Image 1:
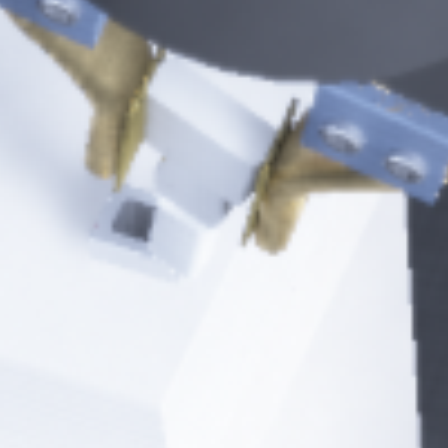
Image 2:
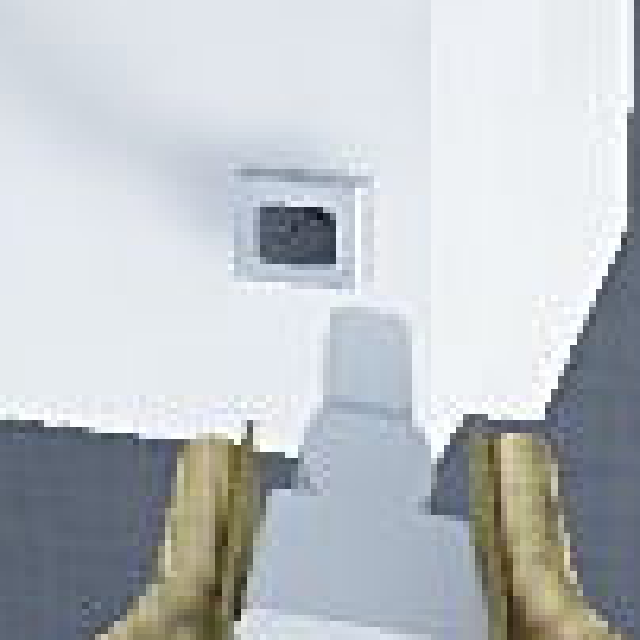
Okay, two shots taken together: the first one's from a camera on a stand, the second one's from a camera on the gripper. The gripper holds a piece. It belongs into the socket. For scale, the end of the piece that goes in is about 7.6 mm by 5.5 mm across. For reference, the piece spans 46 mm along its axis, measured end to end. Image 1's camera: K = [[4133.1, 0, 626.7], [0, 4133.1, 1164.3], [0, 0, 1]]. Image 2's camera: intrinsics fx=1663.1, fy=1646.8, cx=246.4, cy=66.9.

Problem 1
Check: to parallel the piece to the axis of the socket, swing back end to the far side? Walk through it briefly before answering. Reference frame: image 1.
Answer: Tip at (178, 257)
30 mm back along its center line: (200, 165)
If it were straight, that would be at (157, 114)
The difference has a component of 49.4 px to the near side
At about 6.31 px/mm, that's 49.4 / 6.31 = 7.8 mm
Its back end leans asin(7.8 / 30) = 15° that way, so its tip points to the far side
Answer: Yes

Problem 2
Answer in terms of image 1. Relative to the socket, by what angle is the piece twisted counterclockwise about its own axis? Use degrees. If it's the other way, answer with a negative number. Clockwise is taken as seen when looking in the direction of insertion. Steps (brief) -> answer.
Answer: Across its tip, its midline runs from (163, 247) to (193, 268)
Matched to the socket, that would run from (161, 250) to (194, 265)
So it's rolled about 12° clockwise
Answer: -12

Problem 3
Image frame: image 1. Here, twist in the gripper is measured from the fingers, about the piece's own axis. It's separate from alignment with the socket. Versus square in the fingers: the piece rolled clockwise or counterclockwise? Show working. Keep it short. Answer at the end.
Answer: Across its tip, its midline runs from (163, 247) to (193, 268)
Square in the fingers, that would run from (161, 250) to (194, 265)
So it's rolled about 12° clockwise
Answer: Clockwise

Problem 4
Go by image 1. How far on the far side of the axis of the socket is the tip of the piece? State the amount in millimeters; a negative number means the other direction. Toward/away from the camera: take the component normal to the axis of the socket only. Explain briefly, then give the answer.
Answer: Image 1: tip at (178, 257), socket at (144, 222)
Image 2: tip at (366, 324), socket at (295, 236)
Let g be the gap along the axis, d the offset away from image 1's camera, and s the offset to the right in image 1
s ≈ 3.8 mm
In image 1 it looks -5.2 mm out along the axis: 0.61 g + 0.79 d = -5.2
In image 2 it looks 10.4 mm across the axis (down is positive): -0.97 d + 0.26 s = 10.4
Solving: g = 4.0 mm, d = -9.7 mm
Answer: -9.7

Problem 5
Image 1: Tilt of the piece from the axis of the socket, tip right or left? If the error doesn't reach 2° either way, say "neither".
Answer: Left

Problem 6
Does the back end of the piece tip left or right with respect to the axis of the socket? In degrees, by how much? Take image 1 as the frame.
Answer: Right, 8°

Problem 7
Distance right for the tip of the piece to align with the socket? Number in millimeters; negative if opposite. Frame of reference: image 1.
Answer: -3.8
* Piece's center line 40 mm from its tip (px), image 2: (364, 603)
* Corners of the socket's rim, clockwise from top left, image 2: (255, 203), (336, 209), (336, 269), (256, 262)
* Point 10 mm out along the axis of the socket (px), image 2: (261, 267)
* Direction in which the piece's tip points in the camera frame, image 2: [0.07, -0.34, 0.94]
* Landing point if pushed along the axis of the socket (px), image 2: (378, 310)
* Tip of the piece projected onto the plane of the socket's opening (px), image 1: (180, 276)

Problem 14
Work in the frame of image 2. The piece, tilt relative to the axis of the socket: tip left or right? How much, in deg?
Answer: Left, 15°

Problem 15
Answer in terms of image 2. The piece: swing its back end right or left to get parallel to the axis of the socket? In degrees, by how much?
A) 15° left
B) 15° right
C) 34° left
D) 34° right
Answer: A

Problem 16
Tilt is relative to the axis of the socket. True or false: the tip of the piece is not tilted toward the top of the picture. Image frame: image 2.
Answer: False

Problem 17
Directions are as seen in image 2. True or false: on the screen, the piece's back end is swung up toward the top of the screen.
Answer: False
